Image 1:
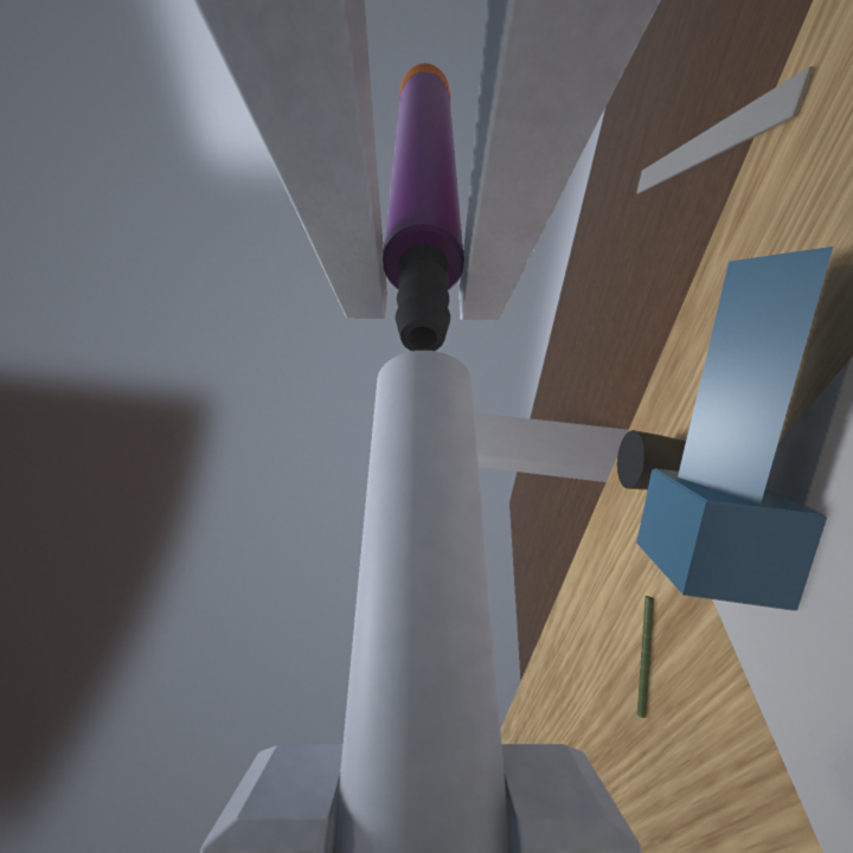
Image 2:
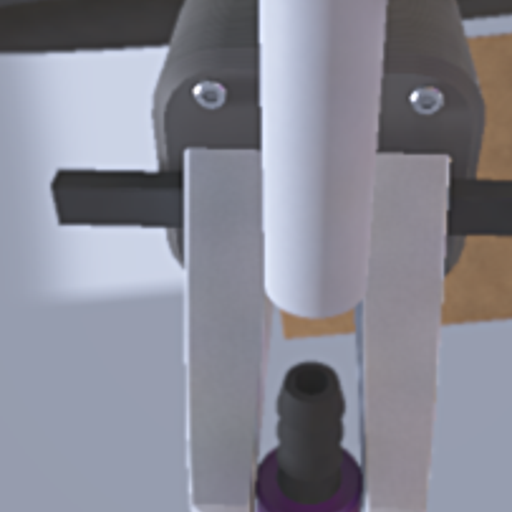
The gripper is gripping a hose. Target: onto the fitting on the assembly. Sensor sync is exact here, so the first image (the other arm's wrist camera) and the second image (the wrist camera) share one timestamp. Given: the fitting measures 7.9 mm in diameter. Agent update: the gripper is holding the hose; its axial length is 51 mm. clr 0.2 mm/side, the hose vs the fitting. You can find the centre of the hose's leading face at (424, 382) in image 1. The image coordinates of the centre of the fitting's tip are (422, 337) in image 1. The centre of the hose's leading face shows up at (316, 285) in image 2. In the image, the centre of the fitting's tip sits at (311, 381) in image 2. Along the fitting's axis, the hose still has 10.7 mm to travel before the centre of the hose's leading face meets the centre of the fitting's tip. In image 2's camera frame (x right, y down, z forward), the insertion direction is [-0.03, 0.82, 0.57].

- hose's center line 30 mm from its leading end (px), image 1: (422, 705)
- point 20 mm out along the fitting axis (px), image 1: (421, 468)
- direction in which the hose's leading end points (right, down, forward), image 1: [0.00, -0.83, 0.56]
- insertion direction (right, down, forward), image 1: [0.00, -0.83, 0.56]
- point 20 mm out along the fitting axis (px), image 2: (314, 232)
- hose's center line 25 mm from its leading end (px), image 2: (321, 64)
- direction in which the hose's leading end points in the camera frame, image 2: [-0.03, 0.82, 0.57]
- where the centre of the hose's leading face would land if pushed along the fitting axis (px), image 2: (314, 359)
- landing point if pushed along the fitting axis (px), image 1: (424, 318)
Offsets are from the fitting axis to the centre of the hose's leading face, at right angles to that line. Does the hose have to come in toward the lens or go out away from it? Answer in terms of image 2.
in
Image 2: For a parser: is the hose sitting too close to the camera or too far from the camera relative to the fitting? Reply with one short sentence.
It is too far from the camera.
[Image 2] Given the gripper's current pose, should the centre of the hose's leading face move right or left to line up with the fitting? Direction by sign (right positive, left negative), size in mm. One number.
-0.2
